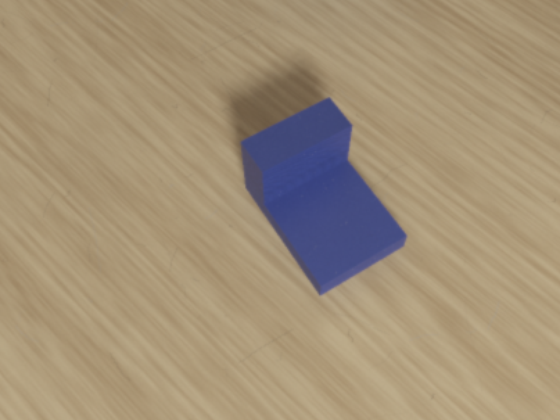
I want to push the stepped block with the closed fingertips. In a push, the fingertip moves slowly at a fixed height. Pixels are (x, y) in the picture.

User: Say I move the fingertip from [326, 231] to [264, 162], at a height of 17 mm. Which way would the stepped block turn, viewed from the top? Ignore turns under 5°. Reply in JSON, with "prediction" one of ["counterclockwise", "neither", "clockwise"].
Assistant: {"prediction": "clockwise"}
